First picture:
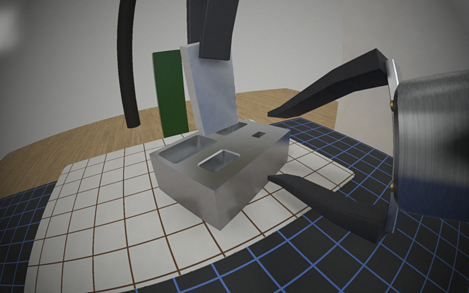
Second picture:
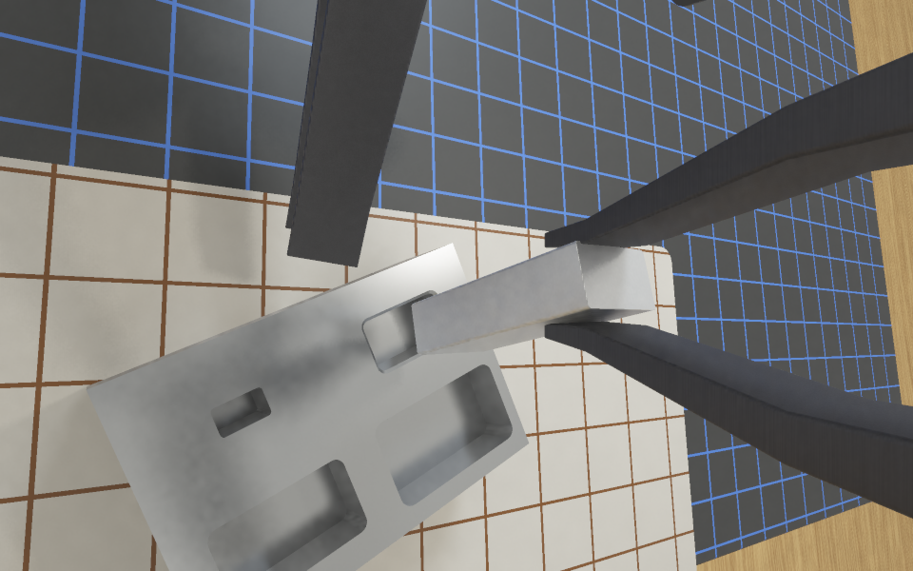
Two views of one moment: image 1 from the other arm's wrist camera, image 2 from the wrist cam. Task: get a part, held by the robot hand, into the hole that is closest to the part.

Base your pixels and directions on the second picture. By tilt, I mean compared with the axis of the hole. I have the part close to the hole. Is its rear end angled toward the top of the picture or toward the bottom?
Top

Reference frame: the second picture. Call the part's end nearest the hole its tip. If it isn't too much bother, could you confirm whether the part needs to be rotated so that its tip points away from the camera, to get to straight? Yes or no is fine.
Yes

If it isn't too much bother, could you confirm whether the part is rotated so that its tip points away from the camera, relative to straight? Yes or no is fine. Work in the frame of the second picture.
No

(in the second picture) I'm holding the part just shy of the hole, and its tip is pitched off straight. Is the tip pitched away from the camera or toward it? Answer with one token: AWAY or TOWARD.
TOWARD

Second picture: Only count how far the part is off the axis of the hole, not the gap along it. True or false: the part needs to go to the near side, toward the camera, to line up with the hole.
False

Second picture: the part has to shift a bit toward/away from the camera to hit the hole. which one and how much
away, 1 mm

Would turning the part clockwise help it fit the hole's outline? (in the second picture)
No.

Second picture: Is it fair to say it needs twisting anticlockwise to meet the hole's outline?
Yes

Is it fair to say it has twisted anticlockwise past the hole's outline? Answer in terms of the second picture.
No

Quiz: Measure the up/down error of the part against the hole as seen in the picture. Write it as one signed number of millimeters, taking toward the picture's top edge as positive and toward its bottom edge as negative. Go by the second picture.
-1 mm

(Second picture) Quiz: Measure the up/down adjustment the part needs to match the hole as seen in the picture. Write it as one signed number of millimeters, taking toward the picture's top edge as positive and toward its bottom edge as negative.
+1 mm

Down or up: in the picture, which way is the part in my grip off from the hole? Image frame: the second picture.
down
